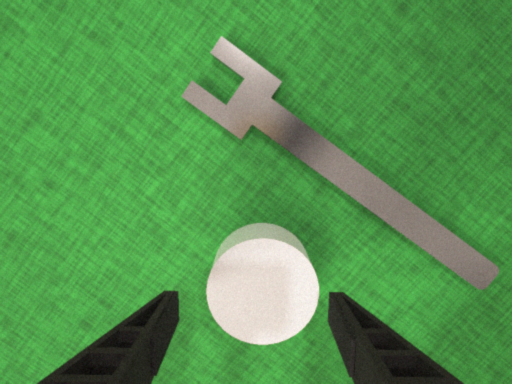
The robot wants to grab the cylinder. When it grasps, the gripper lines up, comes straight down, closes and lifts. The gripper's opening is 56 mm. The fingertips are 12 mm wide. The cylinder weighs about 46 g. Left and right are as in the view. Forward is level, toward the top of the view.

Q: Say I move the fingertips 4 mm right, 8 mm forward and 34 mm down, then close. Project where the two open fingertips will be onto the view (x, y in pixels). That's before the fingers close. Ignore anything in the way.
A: [201, 253] and [321, 254]

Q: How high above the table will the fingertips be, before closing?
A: 14 mm

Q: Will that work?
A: Yes.

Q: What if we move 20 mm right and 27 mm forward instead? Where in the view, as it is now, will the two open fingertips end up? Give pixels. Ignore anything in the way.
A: [232, 237] and [385, 238]
